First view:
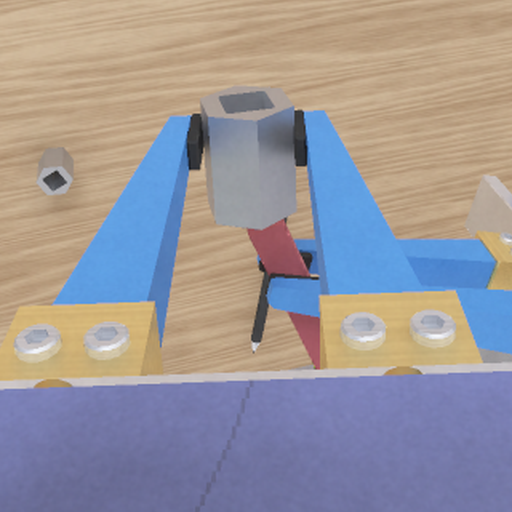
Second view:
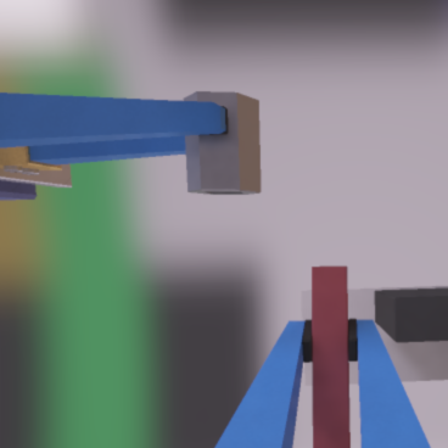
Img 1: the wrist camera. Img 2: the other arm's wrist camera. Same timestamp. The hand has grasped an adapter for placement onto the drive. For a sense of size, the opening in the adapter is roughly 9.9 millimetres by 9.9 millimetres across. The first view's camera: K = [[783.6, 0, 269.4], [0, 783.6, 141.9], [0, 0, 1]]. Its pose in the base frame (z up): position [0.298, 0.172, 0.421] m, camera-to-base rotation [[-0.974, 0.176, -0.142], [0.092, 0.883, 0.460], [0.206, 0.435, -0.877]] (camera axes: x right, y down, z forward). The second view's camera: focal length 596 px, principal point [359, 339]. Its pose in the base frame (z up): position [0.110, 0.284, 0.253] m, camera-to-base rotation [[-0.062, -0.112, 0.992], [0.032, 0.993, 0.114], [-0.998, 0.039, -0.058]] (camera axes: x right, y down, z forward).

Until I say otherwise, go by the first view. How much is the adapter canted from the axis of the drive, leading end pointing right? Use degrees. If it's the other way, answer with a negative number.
-20.0

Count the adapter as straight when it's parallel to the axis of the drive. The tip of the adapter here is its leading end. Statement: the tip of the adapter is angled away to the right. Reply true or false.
false

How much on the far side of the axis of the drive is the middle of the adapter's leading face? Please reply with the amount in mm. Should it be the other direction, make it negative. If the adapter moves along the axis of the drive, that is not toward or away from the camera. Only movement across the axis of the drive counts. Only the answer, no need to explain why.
-28.7

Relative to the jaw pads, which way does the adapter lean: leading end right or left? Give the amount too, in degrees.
0.0°

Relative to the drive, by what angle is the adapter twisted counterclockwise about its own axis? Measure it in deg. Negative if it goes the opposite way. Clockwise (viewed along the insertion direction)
4.6

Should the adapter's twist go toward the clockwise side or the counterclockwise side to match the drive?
clockwise
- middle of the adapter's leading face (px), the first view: [251, 207]
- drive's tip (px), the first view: [263, 221]
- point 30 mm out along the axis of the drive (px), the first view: [217, 126]
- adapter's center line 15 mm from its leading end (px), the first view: [248, 144]
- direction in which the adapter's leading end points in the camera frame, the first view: [0.04, 0.91, 0.42]
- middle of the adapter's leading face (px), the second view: [224, 192]
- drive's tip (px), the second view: [329, 271]
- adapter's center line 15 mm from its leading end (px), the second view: [222, 135]
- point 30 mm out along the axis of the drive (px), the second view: [328, 168]
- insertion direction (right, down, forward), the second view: [0.02, 0.98, -0.17]
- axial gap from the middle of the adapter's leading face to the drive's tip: 22.4 mm
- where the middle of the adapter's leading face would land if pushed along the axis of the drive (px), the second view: [223, 271]
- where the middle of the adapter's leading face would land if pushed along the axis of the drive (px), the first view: [289, 283]

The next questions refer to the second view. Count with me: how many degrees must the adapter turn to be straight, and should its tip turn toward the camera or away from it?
20.0 degrees, toward the camera.

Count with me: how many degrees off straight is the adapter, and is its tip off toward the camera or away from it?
20.0 degrees, away from the camera.
